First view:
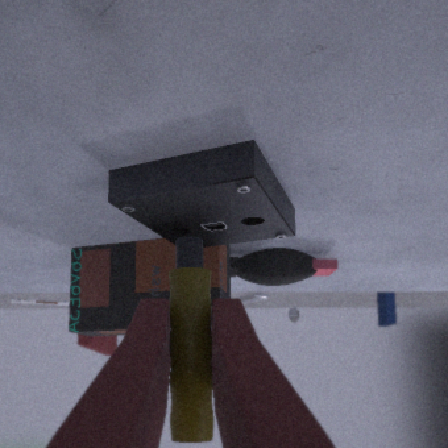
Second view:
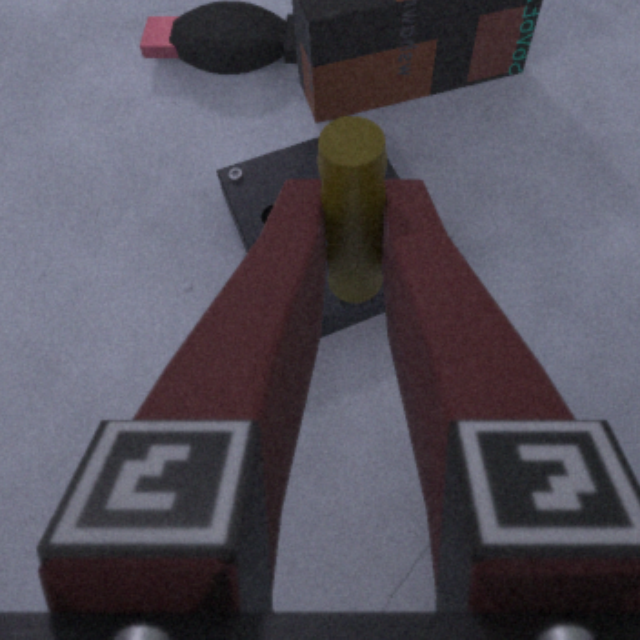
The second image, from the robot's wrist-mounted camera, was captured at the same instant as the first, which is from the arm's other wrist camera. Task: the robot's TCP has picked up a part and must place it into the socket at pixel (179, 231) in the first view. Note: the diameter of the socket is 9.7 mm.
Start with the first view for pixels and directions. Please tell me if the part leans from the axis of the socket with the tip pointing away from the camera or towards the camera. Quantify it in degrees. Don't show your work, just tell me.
towards, 1°
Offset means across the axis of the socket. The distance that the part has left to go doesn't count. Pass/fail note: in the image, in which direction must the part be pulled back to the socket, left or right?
Left
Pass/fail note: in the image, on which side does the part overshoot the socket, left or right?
Right
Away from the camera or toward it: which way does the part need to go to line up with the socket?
away
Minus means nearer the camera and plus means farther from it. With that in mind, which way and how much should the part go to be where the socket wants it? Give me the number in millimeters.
+54.0 mm
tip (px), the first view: (189, 240)
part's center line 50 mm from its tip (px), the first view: (191, 398)
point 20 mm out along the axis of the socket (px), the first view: (179, 276)
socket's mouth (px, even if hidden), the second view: (368, 183)
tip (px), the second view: (355, 298)
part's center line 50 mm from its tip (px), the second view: (352, 181)
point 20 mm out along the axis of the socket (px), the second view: (369, 145)
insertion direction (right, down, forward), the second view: [0.00, 0.57, 0.82]
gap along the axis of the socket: 21.1 mm
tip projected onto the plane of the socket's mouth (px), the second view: (355, 332)
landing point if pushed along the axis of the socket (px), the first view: (189, 177)
